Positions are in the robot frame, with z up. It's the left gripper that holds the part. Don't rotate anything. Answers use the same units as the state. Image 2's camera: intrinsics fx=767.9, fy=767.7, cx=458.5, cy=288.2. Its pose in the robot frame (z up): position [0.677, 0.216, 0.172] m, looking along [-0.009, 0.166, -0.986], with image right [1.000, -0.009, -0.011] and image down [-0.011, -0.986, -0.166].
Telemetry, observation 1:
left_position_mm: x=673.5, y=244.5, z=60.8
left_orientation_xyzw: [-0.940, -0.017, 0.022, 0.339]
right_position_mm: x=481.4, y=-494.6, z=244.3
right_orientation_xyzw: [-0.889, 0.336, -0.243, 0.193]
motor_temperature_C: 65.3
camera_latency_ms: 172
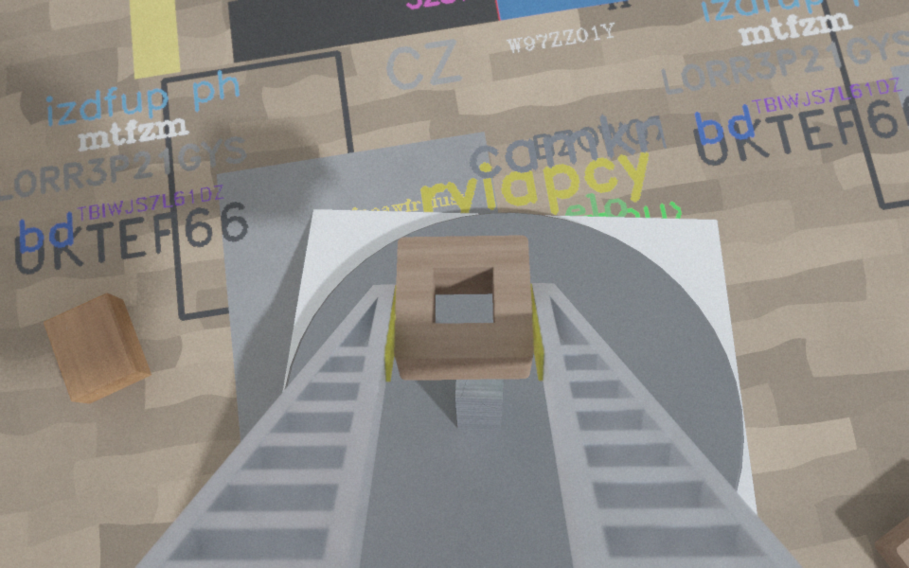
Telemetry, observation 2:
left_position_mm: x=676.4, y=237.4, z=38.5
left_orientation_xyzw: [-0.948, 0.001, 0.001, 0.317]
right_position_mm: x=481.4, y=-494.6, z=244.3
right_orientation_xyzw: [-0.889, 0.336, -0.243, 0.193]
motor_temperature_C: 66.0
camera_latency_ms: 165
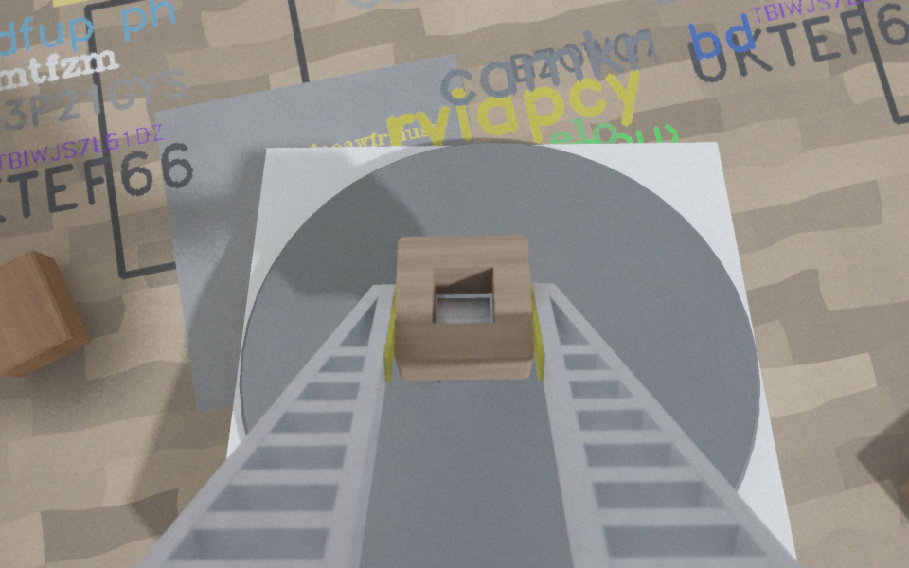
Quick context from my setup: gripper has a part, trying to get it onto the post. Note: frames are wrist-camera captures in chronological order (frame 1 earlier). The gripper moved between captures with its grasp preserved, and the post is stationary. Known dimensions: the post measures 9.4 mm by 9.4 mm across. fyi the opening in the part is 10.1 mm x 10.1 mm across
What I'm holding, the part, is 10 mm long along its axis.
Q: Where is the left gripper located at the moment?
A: x=676.4, y=237.4, z=38.5
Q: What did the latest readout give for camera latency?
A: 165 ms
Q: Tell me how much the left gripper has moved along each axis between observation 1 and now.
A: x=2.9, y=-7.1, z=-22.3
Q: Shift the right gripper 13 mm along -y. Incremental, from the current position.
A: x=0.0, y=-13.0, z=0.0
